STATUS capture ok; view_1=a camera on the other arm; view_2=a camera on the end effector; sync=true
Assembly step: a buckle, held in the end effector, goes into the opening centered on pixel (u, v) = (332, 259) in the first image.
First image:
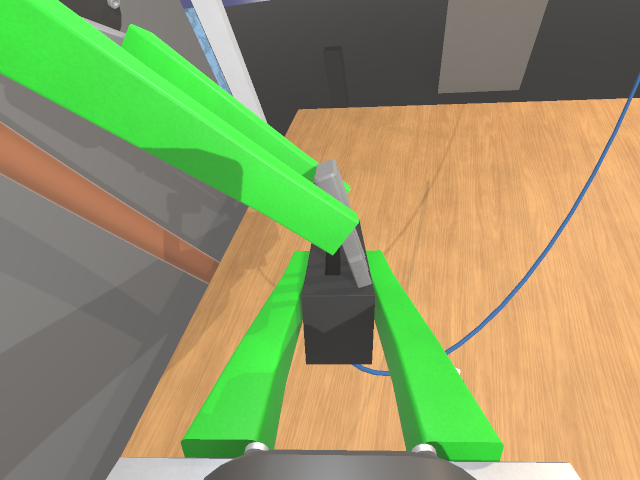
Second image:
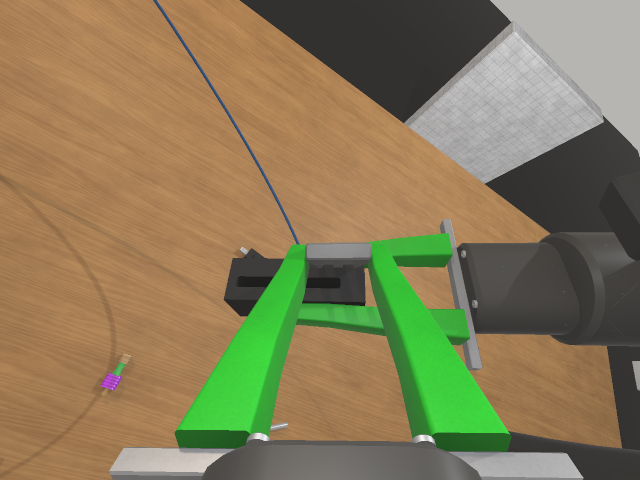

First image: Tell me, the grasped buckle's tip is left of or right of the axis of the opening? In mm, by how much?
right, 14 mm
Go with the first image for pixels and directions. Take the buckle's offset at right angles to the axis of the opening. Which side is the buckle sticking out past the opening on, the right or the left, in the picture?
right
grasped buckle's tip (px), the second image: [338, 263]
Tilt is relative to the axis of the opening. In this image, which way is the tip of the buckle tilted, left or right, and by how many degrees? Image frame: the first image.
Right, 19 degrees
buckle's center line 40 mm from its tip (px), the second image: [338, 253]
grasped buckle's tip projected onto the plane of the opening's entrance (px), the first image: [361, 273]
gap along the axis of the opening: 2 mm
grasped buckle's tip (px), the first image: [361, 269]
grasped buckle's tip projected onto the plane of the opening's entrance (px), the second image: [338, 264]
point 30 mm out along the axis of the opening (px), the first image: [331, 202]
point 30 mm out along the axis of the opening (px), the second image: [312, 262]
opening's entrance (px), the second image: [316, 282]
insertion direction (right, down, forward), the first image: [0.02, 0.92, 0.39]
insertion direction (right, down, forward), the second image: [0.03, 0.52, 0.86]
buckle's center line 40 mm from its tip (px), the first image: [332, 190]
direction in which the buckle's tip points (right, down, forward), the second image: [0.03, 0.22, 0.98]
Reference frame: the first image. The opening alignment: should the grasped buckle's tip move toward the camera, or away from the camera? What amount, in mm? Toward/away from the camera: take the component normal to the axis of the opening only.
away, 14 mm
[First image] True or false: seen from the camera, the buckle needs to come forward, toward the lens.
False
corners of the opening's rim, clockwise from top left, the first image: [326, 246], [340, 246], [340, 275], [324, 275]
